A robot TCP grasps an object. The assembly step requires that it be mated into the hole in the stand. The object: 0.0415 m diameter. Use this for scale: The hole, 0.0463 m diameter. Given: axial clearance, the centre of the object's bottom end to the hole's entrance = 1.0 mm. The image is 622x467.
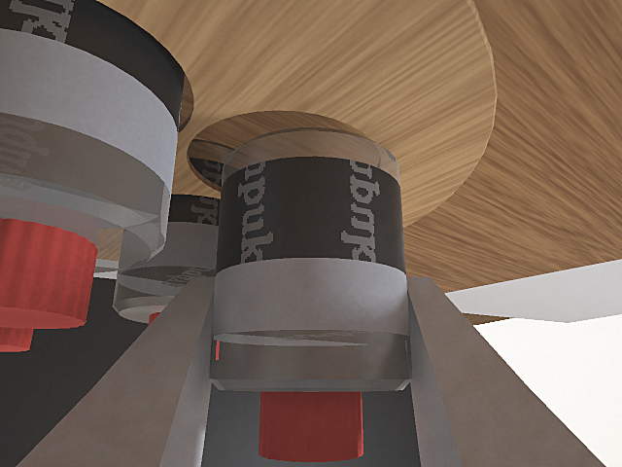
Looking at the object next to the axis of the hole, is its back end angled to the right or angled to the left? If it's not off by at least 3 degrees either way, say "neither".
neither

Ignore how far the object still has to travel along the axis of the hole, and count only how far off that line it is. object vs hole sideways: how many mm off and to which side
6.4 mm, right

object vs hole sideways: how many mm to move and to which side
6.4 mm, left

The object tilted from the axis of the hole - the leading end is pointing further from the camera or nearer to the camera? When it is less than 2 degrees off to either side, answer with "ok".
nearer

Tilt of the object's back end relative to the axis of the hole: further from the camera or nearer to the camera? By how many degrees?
further, 3 degrees

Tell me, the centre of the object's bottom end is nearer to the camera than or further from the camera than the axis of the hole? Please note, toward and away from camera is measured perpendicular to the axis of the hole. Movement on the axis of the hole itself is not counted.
nearer

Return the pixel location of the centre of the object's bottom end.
(310, 168)

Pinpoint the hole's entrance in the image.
(284, 167)

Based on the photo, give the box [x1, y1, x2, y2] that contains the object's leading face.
[232, 127, 389, 197]

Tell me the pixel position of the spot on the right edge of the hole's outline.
(378, 168)

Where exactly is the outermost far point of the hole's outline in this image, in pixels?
(286, 205)

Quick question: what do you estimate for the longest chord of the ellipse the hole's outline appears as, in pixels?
193 px

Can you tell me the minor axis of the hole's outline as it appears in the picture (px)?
94 px

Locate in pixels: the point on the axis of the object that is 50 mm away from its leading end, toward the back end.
(310, 388)

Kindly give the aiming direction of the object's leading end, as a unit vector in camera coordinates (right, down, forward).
[0.00, -0.95, 0.30]

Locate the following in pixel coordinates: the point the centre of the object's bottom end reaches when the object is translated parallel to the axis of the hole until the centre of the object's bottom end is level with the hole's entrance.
(310, 164)
